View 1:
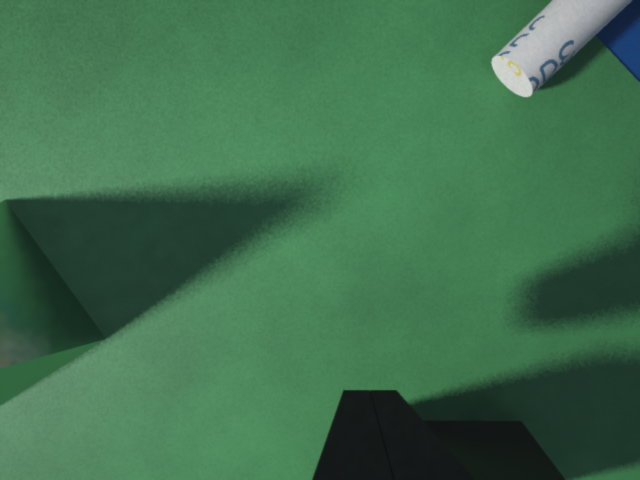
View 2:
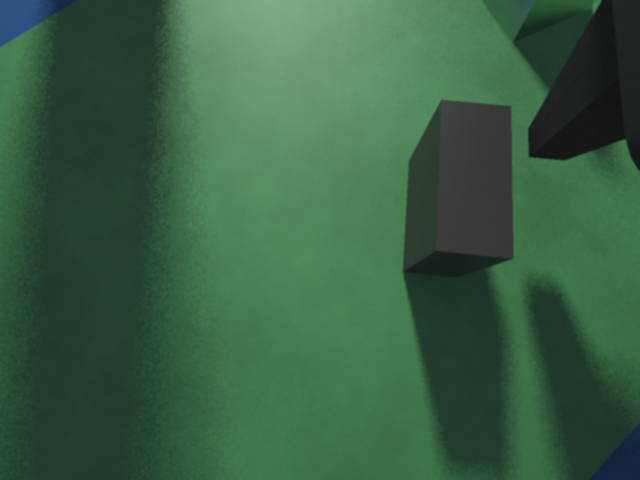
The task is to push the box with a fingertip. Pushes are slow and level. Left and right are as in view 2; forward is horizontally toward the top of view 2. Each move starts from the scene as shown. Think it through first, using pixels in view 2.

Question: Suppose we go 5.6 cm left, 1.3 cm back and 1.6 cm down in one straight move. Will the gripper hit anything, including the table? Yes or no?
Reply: Path of the gripper's tip: (544, 145) to (411, 186)
Height above the table: 3.8 cm to 2.1 cm
After 1.5 cm, a finger hits the box at (510, 128).
Answer: Yes

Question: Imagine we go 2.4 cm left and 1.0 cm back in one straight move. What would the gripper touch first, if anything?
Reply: Path of the gripper's tip: (544, 145) to (494, 166)
Height above the table: 3.8 cm to 3.8 cm
After 1.6 cm, a finger hits the box at (510, 135).
Answer: The box

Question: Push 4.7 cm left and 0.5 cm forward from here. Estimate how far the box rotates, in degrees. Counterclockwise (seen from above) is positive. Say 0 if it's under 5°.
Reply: Center of mass: (450, 199)
Path: (544, 145) to (439, 135)
Looking along the push, its line passes 2.6 cm right of the center of mass.
Pushing on the right turns it counterclockwise.
Answer: 46
